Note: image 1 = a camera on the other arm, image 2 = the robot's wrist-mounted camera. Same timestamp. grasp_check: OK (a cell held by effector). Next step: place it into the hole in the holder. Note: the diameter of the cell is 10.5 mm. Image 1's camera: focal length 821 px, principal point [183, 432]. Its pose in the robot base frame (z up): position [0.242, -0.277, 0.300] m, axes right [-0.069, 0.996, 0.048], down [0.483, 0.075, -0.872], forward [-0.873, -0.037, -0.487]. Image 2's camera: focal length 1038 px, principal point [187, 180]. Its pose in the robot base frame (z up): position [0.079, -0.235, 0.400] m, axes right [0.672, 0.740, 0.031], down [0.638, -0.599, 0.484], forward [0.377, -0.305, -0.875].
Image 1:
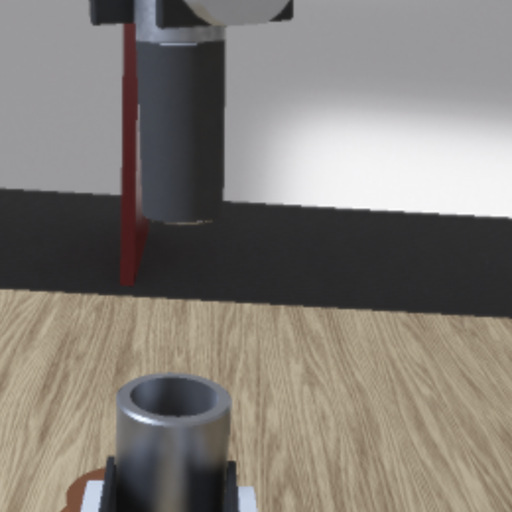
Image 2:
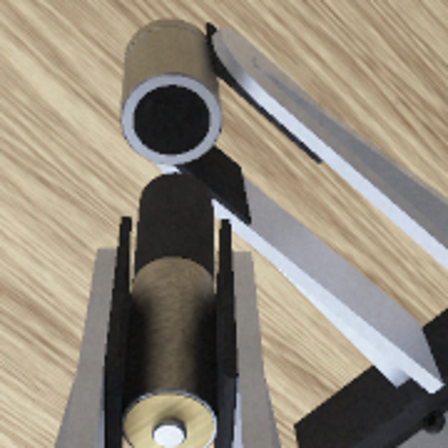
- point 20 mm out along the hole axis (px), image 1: [180, 261]
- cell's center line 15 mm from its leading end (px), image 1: [181, 90]
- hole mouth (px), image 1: [174, 396]
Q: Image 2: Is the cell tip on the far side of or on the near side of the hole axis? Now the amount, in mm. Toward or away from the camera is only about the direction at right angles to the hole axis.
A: 0.1 mm to the far side
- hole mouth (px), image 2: [171, 120]
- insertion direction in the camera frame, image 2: [-0.03, -0.49, 0.87]
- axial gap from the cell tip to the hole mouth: 26.3 mm
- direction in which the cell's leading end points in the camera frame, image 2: [0.01, -0.52, 0.85]
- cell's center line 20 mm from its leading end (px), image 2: [173, 288]
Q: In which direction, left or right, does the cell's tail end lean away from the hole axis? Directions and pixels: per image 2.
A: left
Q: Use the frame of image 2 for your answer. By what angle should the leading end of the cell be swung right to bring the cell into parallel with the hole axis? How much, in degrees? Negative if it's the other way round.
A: -2
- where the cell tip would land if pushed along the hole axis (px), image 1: [175, 397]
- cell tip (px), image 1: [182, 215]
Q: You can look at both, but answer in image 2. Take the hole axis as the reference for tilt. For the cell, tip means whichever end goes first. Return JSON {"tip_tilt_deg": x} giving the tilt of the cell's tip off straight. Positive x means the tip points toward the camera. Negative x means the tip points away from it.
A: {"tip_tilt_deg": 2}
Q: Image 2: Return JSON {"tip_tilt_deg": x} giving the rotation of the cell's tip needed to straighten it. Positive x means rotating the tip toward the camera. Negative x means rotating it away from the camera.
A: {"tip_tilt_deg": -2}
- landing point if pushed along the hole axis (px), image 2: [173, 121]
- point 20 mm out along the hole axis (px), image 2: [173, 180]
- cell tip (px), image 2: [176, 202]
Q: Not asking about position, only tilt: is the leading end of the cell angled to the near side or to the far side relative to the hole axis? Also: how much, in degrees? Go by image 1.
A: 0°
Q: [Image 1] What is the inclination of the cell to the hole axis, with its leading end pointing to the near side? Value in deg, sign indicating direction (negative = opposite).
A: 0
